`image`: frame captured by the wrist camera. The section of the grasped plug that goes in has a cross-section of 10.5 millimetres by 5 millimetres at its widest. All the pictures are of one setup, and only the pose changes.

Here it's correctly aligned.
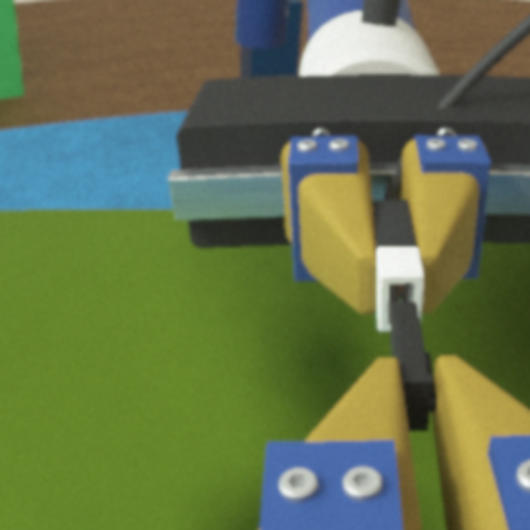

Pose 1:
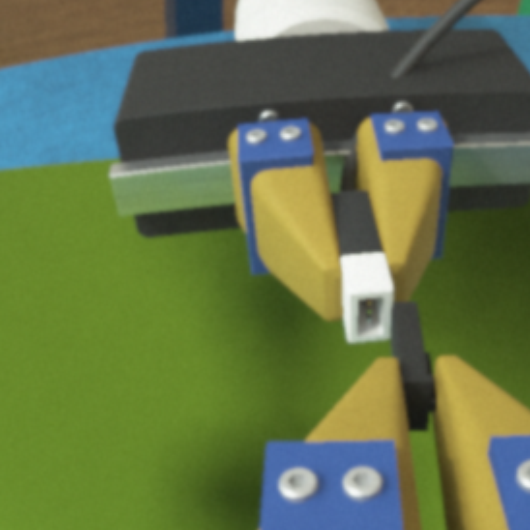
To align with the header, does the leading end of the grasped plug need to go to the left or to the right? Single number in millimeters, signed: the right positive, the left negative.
-6.3
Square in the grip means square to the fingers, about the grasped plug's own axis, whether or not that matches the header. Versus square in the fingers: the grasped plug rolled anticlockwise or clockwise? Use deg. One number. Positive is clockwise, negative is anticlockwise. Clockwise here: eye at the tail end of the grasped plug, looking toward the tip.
0
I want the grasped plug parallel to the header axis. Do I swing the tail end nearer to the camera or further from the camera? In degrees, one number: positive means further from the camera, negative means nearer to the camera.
10
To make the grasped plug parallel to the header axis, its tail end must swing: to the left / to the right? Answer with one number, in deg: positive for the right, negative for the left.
4
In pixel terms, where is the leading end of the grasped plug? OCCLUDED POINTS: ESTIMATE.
(403, 322)
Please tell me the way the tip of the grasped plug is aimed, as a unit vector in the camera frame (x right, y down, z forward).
[-0.03, -0.62, 0.78]

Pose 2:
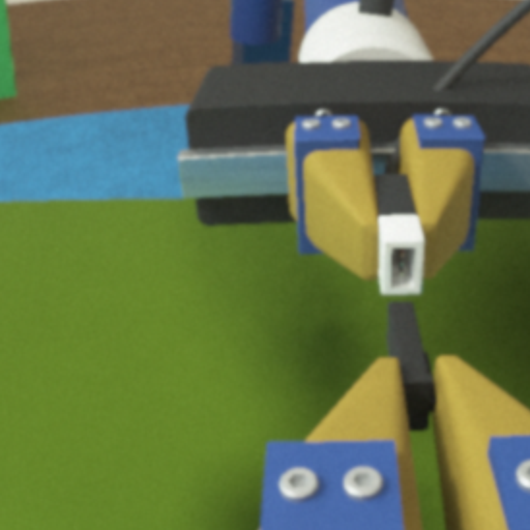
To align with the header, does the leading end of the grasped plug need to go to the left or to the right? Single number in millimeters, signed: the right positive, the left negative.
2.5
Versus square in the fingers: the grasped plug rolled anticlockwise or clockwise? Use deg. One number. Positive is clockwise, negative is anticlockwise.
0
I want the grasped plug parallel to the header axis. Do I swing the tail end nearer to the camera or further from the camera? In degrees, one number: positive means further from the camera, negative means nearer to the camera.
0
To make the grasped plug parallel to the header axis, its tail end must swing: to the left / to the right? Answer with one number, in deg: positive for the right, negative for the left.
-1
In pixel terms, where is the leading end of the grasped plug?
(399, 321)
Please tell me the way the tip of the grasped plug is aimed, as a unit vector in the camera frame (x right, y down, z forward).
[-0.06, -0.62, 0.78]

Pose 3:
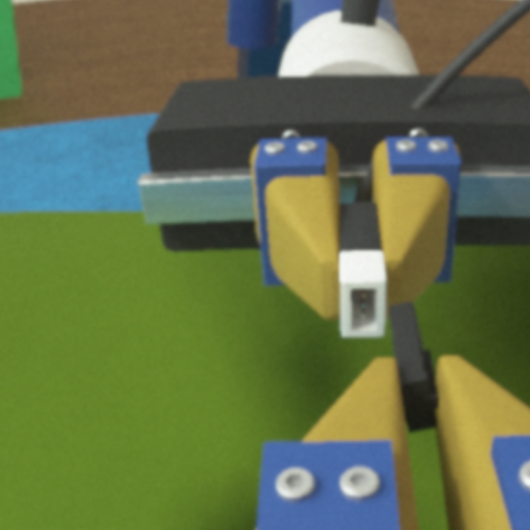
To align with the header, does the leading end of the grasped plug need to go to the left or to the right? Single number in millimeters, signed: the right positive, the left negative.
-8.3
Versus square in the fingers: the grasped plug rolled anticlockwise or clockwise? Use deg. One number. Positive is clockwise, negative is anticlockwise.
-14
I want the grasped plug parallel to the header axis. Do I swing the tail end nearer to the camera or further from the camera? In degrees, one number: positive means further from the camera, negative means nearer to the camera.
1
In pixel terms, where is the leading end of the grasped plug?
(405, 323)
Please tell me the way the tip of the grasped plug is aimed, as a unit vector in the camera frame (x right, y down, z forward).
[-0.03, -0.61, 0.79]

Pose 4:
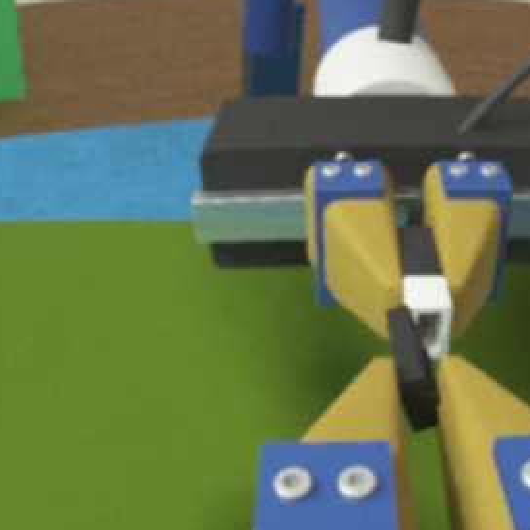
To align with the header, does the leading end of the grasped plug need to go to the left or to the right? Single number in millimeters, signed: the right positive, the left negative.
4.8
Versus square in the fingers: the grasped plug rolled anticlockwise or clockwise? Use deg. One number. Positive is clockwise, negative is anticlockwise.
-20
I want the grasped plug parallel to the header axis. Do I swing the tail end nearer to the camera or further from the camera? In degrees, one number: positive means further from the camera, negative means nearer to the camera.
3
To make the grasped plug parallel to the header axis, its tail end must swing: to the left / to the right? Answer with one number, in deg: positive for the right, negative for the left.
-2
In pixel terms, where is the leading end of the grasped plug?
(404, 325)
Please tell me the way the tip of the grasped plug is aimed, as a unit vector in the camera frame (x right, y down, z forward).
[-0.05, -0.58, 0.81]

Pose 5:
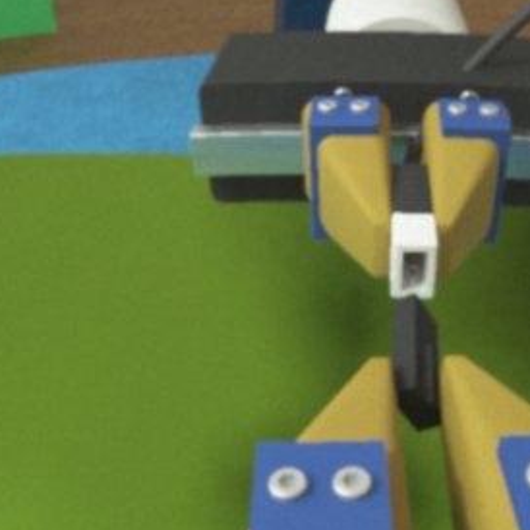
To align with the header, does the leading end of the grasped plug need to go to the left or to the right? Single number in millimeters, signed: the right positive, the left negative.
0.1
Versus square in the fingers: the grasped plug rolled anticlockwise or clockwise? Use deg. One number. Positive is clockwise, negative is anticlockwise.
-30
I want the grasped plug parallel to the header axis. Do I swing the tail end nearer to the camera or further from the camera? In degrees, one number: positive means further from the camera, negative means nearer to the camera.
-2
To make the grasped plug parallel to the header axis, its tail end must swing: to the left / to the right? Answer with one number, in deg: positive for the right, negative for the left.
2
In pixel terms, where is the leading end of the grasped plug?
(416, 312)
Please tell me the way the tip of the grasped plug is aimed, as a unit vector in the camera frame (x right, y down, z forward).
[0.05, -0.72, 0.69]

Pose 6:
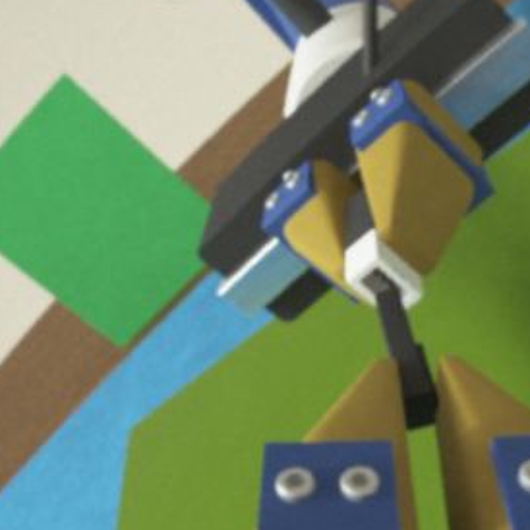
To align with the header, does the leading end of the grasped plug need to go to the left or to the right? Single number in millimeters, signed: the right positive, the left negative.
-0.3
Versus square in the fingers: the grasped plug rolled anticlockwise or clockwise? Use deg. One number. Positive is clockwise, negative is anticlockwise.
-9
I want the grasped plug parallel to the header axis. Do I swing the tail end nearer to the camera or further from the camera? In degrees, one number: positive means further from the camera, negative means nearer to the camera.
-15
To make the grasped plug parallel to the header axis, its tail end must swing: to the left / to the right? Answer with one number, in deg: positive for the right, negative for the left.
-7
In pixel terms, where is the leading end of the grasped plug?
(389, 306)
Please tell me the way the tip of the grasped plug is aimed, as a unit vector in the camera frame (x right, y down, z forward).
[-0.19, -0.78, 0.60]
